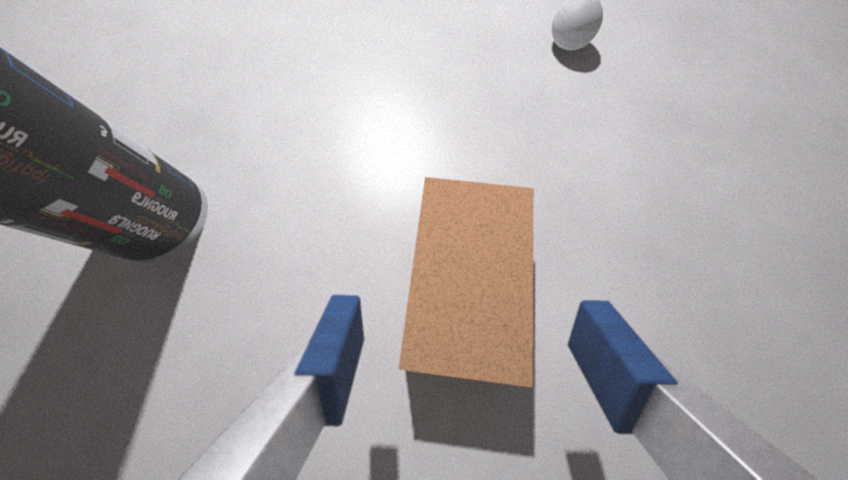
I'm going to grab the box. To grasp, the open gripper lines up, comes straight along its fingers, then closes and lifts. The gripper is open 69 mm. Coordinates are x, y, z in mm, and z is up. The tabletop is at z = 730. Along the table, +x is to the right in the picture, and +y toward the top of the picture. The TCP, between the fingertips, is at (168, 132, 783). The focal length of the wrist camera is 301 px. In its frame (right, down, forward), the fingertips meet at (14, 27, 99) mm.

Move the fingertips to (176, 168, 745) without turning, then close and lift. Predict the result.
It's held firmly, and lifts cleanly.

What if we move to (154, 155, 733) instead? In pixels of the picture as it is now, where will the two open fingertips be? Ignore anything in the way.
(357, 278) and (492, 280)

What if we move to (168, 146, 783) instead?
(365, 275) and (567, 279)

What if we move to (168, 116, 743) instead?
(378, 361) and (536, 365)

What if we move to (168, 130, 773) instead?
(367, 325) and (561, 329)

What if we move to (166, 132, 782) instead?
(356, 319) and (564, 323)

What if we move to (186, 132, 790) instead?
(416, 317) and (642, 322)
